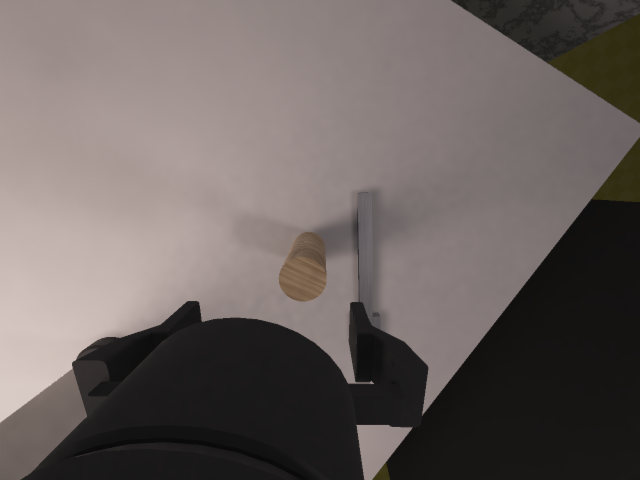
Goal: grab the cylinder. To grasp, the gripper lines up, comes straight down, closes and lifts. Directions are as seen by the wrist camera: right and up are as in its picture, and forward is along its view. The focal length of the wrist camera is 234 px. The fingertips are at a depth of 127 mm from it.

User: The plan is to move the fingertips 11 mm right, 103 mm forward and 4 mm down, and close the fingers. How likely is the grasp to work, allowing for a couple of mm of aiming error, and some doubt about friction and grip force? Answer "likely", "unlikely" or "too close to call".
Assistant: too close to call

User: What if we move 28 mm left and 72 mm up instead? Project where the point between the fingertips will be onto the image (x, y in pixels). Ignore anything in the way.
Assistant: [223, 190]

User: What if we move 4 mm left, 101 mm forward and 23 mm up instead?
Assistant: [290, 262]

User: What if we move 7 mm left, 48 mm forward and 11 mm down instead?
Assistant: [278, 314]

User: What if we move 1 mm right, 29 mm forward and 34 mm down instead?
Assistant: [285, 358]

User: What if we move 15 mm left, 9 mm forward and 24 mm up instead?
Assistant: [253, 274]

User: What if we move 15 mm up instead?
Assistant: [275, 294]

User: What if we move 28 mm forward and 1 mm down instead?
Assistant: [283, 309]
